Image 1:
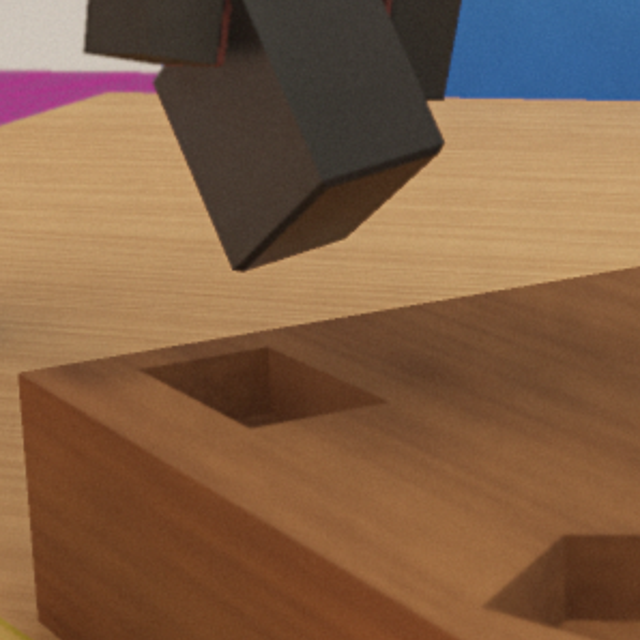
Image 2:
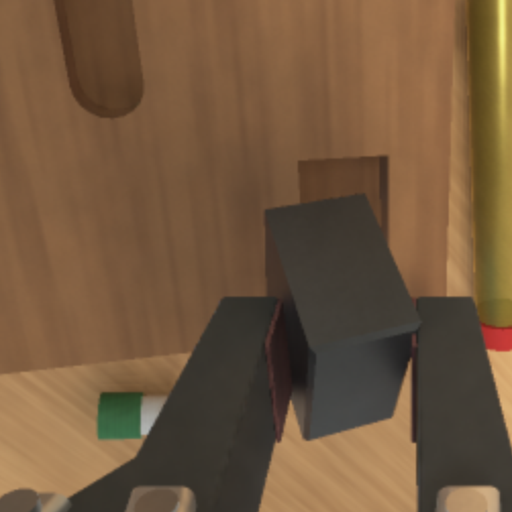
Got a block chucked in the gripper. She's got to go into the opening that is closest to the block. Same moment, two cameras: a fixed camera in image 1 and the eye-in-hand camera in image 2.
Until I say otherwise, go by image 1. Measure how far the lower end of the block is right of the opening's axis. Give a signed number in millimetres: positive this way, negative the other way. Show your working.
Leading end at (337, 215), opening at (259, 385)
Gap along the axis ≈ 21.5 mm
Pushed straight in, it lands at (344, 379)
Its miss has a component of 85.7 px right
Scale that way ≈ 7.77 px/mm
Offset = 85.7 / 7.77 = 11.0 mm
Answer: 11.0

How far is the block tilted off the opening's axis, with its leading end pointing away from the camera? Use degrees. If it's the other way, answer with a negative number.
-24

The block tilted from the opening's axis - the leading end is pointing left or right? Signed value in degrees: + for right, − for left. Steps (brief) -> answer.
Leading end at (337, 215)
20 mm back along its center line: (276, 74)
If it were straight, that would be at (330, 57)
The difference has a component of 54.8 px left
At about 7.94 px/mm, that's 54.8 / 7.94 = 6.9 mm
Its rear end leans asin(6.9 / 20) = 20° that way, so its leading end points right
Answer: 20

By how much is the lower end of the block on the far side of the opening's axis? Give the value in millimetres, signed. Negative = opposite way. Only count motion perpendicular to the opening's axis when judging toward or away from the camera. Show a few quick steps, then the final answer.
Image 1: leading end at (337, 215), opening at (259, 385)
Image 2: leading end at (310, 256), opening at (346, 233)
Let g be the gap along the axis, d the offset away from image 1's camera, and s the offset to the right in image 1
s ≈ 11.0 mm
In image 1 it looks 20.9 mm out along the axis: 0.96 g + 0.27 d - 0.01 s = 20.9
In image 2 it looks -7.9 mm across the axis (right is positive): -0.75 d - 0.66 s = -7.9
Solving: g = 21.6 mm, d = 0.9 mm
Answer: 0.9
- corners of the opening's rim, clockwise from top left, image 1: (137, 369), (267, 346), (390, 402), (249, 428)
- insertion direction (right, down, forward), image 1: [0.06, 0.97, 0.25]
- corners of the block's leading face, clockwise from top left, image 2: (268, 208), (358, 193), (345, 294), (269, 310)
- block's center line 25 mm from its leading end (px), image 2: (350, 367)
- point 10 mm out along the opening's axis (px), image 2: (354, 249)
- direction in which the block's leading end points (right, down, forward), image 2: [-0.35, -0.77, 0.53]
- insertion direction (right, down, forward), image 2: [-0.25, -0.39, 0.89]
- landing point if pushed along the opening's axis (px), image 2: (298, 219)
